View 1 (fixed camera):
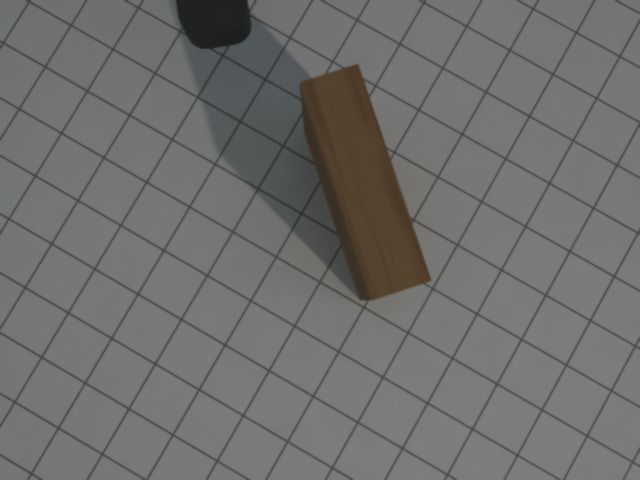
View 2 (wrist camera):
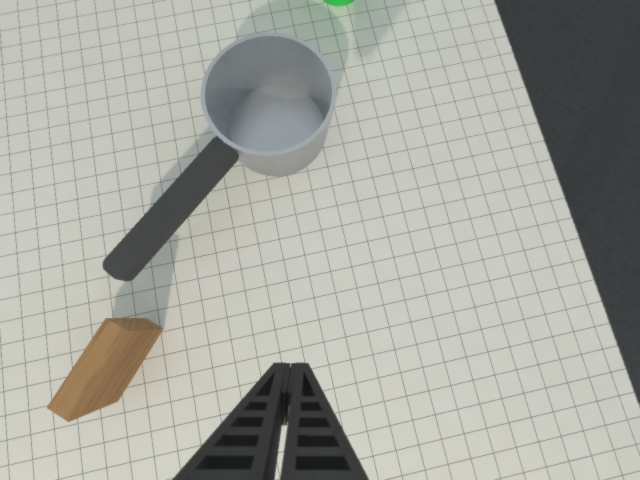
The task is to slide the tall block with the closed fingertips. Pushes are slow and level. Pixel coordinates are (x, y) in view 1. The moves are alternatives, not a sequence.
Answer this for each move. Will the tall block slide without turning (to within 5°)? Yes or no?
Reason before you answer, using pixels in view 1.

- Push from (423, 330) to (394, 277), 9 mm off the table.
Center of mass: (358, 196)
The line of the push goes through the center of mass.
That leaves almost no lever to turn it.
Answer: Yes

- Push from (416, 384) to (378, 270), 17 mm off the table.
Center of mass: (358, 196)
The line of the push goes through the center of mass.
That leaves almost no lever to turn it.
Answer: Yes
